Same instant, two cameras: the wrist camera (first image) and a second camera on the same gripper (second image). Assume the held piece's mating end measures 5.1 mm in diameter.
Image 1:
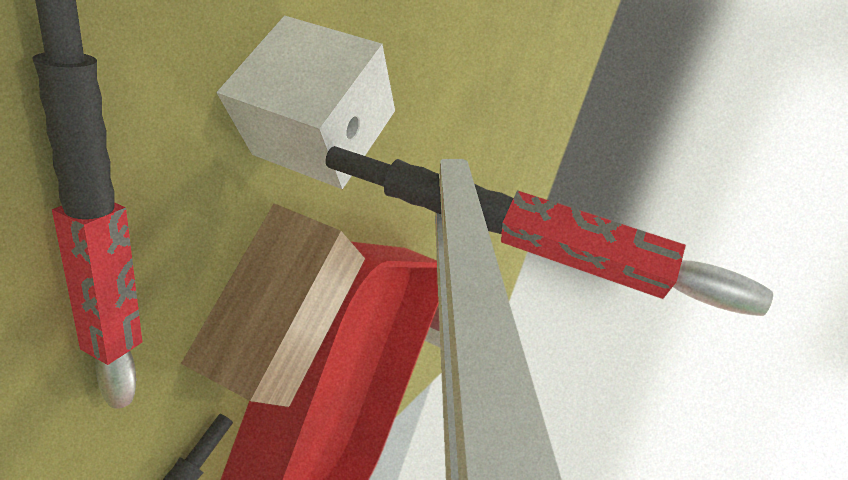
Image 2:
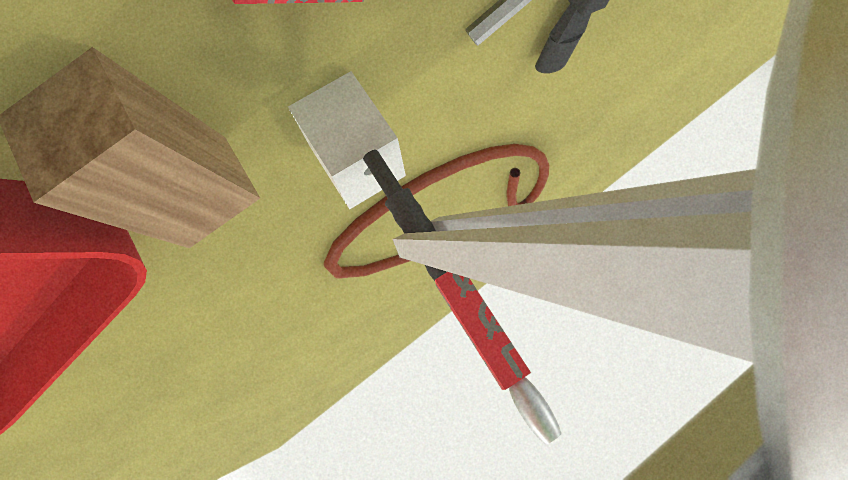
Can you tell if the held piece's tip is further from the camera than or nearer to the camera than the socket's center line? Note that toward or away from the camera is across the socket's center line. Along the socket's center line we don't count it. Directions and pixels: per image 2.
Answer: Nearer
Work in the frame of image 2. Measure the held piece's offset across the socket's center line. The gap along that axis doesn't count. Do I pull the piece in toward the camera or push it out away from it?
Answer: Push it out away from the camera, 9.8 mm.
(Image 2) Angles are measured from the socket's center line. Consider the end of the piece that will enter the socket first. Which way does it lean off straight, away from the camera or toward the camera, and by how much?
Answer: Toward the camera, 2°
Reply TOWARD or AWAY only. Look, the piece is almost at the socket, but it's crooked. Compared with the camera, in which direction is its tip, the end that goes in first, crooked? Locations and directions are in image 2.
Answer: TOWARD
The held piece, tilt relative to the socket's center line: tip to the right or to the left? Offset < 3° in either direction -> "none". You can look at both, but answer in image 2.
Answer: none
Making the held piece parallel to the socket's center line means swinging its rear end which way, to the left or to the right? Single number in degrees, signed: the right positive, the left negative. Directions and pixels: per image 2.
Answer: 1
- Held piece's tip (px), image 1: (331, 156)
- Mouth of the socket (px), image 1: (353, 128)
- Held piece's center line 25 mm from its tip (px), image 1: (431, 190)
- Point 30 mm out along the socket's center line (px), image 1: (469, 168)
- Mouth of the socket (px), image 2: (371, 170)
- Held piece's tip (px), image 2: (370, 155)
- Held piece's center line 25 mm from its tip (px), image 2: (414, 223)
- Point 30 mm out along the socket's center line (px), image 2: (423, 247)
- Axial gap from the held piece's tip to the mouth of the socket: 0.2 mm
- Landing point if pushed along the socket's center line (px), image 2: (369, 154)
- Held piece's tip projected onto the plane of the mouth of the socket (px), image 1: (330, 156)
